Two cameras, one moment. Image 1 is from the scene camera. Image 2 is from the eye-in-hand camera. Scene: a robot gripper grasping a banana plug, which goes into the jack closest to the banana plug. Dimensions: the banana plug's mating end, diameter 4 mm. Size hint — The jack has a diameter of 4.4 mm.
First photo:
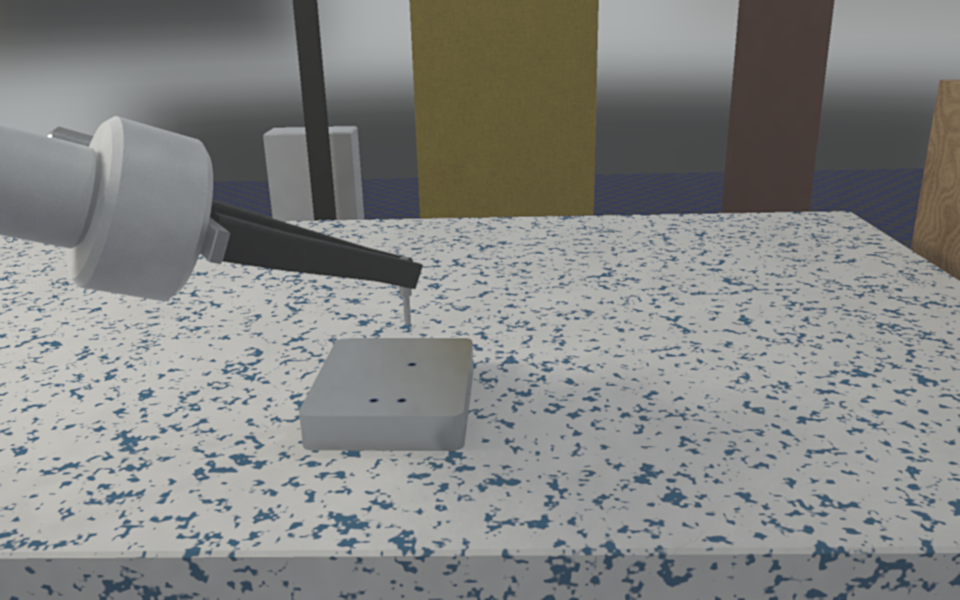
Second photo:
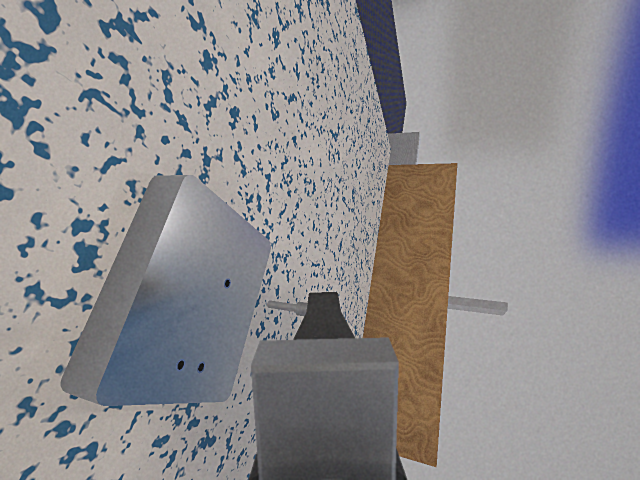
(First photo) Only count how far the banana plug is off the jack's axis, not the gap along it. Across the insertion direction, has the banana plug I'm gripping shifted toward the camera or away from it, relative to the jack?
It has shifted toward the camera.
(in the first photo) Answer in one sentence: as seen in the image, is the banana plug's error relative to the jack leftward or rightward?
Its error is leftward.
